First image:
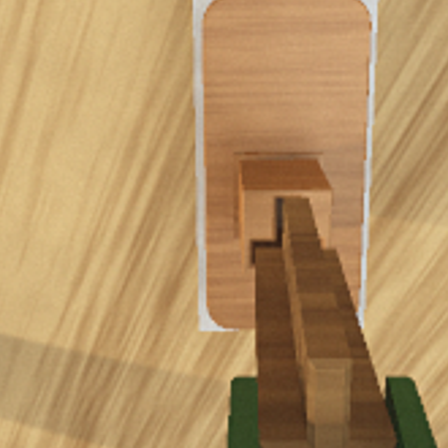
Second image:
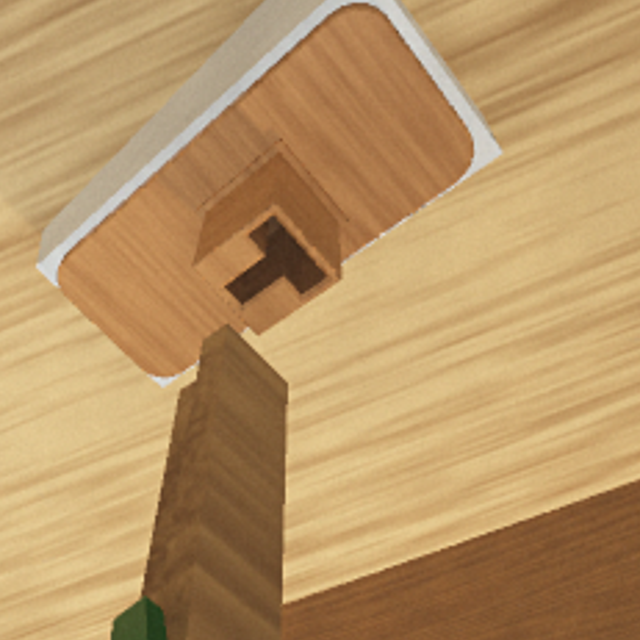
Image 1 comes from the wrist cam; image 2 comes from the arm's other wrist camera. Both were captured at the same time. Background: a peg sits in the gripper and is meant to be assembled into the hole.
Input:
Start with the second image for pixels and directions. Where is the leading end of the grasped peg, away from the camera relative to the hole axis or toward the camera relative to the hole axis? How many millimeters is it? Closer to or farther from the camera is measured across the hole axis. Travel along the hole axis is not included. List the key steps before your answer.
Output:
The second image: tip at (222, 373), hole at (265, 273)
The first image: tip at (295, 235), hole at (287, 232)
Let g be the gap along the axis, d the offset away from the second image's camera, and s the offset to the right in the second image
s ≈ -7.1 mm
In the second image it looks 22.5 mm out along the axis: 0.46 g + 0.89 d + 0.03 s = 22.5
In the first image it looks 1.2 mm out along the axis: 0.36 g - 0.81 d + 0.47 s = 1.2
Solving: g = 32.4 mm, d = 8.8 mm
Answer: away, 8.8 mm

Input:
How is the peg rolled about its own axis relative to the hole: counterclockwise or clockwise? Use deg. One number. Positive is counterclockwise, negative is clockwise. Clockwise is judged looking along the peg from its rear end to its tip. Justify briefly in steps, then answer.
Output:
Across its tip, its midline runs from (195, 347) to (248, 398)
Matched to the hole, that would run from (195, 347) to (248, 398)
So it's rolled about 0°
Answer: 0

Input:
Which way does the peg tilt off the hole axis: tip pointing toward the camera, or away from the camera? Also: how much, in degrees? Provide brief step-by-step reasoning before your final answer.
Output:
If it were straight, the peg would be seen about 34° from end-on
It's seen about 37° from end-on
Its rear end leans 37 - 34 = 3° away from the camera, so its tip points toward the camera
Answer: toward, 3°

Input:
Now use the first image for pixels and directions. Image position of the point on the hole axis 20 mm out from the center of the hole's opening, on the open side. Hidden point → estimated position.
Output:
(294, 258)

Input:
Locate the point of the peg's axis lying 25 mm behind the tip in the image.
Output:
(301, 272)

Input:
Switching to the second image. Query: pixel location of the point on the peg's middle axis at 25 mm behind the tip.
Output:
(213, 448)

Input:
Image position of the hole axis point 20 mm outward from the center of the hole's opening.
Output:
(262, 314)

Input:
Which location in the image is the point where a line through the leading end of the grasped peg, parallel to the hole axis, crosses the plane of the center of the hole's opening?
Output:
(233, 302)

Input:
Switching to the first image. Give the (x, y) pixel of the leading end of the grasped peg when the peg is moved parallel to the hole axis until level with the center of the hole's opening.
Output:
(283, 196)

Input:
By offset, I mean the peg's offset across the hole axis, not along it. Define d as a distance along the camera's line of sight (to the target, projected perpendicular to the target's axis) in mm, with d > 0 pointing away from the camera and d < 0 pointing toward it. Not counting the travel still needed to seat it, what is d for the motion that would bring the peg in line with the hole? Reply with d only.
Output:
11.2

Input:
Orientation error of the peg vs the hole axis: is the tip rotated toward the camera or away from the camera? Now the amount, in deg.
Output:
away, 2°

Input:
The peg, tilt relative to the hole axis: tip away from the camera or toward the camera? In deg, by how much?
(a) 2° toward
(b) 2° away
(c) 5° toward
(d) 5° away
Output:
b

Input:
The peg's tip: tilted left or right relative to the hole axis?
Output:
right

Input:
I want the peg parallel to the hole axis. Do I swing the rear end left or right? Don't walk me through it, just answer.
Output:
right
